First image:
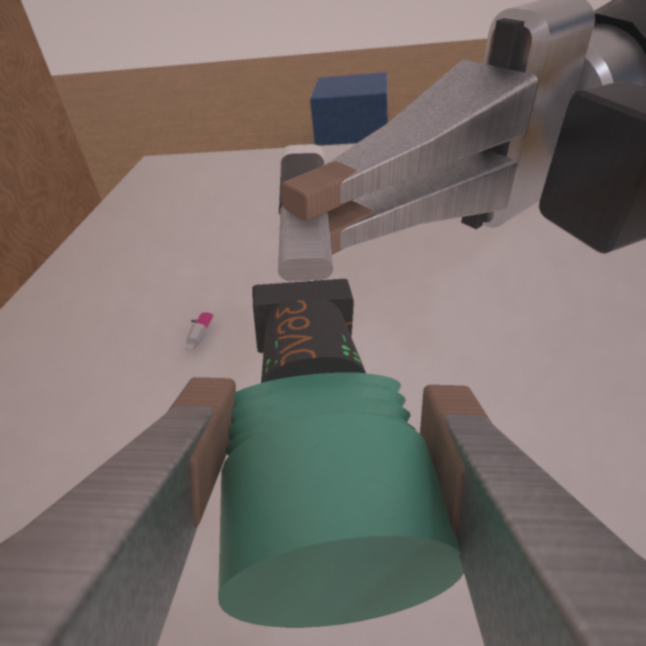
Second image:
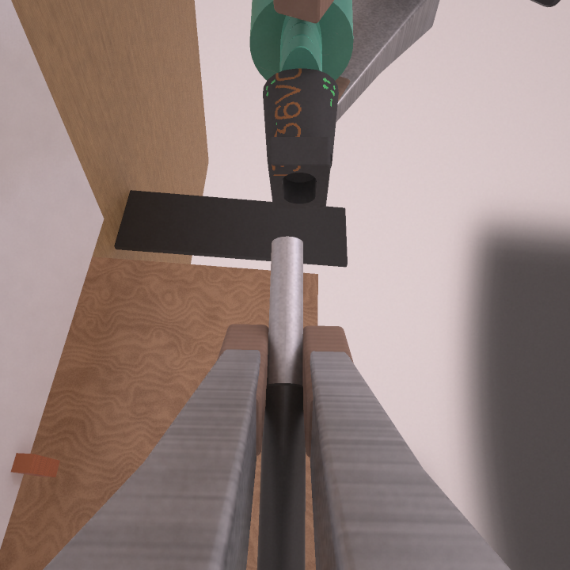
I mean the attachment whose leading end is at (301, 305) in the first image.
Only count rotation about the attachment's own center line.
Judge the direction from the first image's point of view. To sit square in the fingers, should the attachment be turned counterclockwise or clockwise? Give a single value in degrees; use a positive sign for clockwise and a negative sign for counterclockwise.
0
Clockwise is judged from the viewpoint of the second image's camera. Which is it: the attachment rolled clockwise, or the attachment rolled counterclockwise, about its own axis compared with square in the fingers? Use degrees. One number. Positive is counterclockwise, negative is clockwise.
0
